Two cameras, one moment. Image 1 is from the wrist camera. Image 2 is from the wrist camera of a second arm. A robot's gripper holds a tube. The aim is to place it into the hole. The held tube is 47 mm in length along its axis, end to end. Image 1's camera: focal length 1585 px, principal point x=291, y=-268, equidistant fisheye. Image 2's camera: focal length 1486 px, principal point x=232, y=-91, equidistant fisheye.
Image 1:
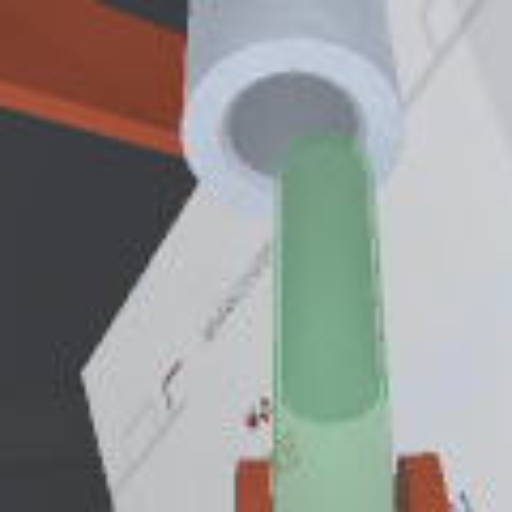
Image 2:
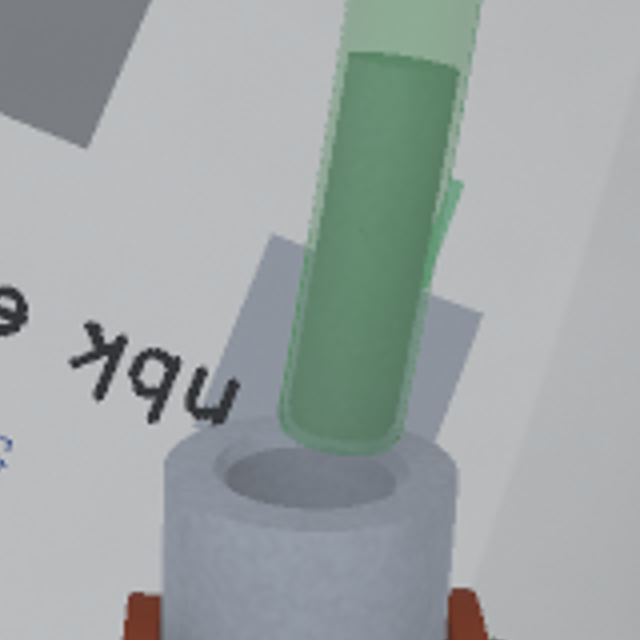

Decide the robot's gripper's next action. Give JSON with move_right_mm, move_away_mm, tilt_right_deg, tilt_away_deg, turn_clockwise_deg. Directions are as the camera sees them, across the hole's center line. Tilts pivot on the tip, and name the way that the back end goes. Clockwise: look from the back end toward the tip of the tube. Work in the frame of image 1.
{"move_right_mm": -2.5, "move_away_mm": -2.8, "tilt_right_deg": 2, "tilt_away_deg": -7, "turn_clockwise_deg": 0}

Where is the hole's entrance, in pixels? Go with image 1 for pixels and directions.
x=293, y=134

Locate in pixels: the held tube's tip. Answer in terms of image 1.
x=324, y=166

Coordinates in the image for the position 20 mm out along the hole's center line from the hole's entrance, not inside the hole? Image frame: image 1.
x=300, y=274

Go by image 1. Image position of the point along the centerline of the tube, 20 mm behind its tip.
x=329, y=332

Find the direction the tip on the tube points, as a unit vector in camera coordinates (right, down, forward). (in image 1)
[0.00, -0.45, 0.89]

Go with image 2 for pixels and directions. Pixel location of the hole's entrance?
x=311, y=468

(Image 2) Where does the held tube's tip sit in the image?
x=337, y=433

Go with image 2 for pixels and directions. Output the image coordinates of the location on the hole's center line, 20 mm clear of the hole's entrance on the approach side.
x=322, y=182

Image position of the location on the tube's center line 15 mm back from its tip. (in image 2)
x=375, y=228

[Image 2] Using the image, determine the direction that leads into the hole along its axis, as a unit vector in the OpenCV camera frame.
[-0.02, 1.00, 0.04]

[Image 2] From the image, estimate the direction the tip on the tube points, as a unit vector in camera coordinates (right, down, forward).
[-0.15, 0.99, 0.03]

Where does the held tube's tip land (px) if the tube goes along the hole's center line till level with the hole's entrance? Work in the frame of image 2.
x=337, y=449

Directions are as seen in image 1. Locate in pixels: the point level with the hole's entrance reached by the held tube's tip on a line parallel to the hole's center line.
x=323, y=158

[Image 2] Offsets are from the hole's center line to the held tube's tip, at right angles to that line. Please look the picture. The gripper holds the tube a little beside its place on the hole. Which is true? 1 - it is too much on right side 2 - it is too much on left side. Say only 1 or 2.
1

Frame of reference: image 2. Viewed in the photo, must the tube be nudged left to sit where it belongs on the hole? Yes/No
Yes
